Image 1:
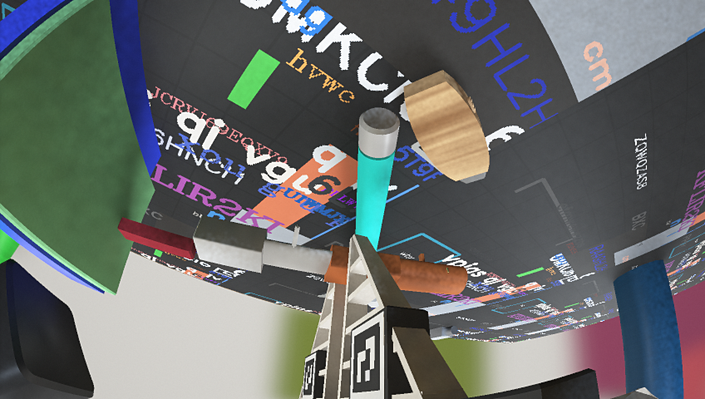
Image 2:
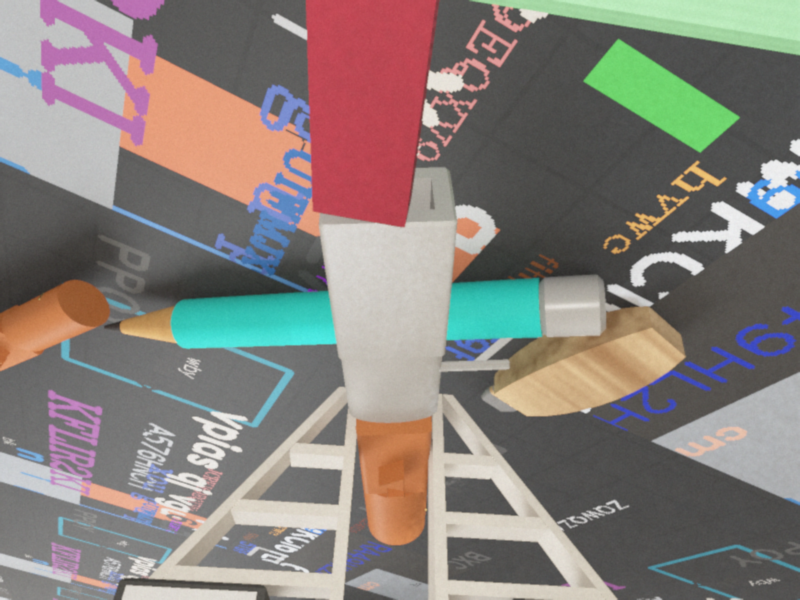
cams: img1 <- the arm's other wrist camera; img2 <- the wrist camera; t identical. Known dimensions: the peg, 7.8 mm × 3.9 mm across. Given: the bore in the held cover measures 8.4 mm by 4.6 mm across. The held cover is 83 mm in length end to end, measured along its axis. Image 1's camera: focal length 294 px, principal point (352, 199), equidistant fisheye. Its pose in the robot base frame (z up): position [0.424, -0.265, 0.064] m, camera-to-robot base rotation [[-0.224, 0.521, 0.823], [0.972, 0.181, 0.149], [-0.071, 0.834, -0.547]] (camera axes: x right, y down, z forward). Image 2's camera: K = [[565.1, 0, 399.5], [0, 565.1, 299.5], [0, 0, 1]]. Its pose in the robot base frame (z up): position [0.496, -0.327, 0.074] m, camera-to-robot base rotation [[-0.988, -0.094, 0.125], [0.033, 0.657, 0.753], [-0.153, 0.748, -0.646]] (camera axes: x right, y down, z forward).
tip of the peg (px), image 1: (194, 250)
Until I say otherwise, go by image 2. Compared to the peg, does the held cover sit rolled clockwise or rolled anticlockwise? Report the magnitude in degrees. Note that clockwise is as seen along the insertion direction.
11 deg clockwise
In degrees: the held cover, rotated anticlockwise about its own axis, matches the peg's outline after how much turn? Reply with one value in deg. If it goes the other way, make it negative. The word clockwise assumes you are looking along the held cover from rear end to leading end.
11
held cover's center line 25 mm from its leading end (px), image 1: (281, 255)
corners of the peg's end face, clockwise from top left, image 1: (193, 242), (196, 249), (194, 257), (191, 250)
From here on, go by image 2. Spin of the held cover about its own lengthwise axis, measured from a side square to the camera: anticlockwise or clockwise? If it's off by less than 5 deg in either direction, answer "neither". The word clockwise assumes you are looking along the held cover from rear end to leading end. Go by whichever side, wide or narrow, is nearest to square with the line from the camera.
neither
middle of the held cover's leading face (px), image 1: (200, 237)
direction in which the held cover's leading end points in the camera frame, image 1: [-0.97, -0.19, -0.17]
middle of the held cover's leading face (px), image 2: (387, 194)
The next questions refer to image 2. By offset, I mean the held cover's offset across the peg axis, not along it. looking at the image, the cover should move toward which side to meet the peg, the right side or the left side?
the left side
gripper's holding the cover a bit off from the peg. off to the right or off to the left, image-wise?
to the right
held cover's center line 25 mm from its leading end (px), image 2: (391, 354)
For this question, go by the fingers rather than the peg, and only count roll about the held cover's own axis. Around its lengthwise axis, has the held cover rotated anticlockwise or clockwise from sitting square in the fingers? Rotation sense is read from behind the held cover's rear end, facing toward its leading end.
clockwise
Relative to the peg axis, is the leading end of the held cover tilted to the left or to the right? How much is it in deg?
6 deg left
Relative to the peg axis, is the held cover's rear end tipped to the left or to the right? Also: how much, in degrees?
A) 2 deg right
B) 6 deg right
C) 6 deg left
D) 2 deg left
B
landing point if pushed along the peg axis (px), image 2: (388, 185)
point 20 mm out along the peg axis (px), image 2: (355, 345)
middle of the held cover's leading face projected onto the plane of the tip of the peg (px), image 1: (197, 236)
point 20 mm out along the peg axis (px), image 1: (257, 266)
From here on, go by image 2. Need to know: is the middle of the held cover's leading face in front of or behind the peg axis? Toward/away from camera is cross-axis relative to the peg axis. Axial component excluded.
behind
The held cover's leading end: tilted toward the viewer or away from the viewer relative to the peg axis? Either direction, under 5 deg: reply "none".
none
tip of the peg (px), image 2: (362, 209)
